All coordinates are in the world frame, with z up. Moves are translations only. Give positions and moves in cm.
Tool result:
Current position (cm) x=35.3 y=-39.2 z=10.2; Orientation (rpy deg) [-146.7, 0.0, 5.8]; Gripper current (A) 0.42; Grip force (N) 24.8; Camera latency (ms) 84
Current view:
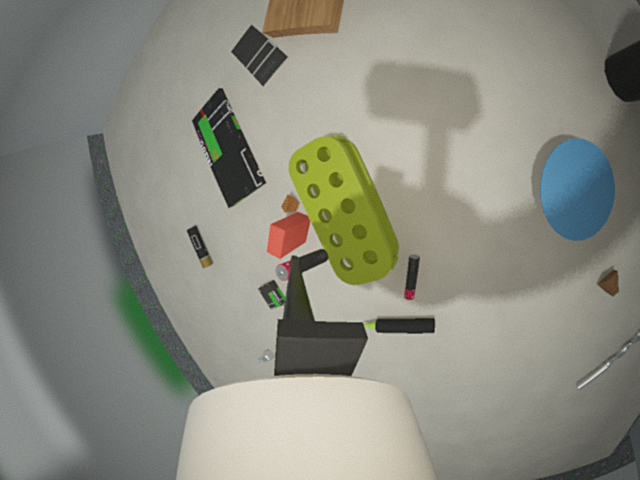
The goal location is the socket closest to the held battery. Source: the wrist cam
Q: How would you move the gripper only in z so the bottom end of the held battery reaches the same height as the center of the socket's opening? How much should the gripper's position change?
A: x=0.0 y=0.0 z=-3.4
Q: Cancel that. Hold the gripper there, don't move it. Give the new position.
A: x=35.3 y=-39.2 z=10.2
